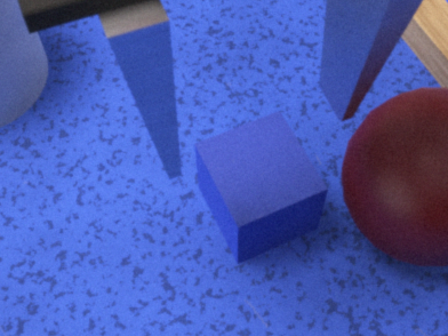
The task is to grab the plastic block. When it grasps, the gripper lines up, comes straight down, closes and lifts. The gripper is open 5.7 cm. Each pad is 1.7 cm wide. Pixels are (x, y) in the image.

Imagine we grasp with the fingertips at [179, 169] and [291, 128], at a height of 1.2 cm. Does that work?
Yes
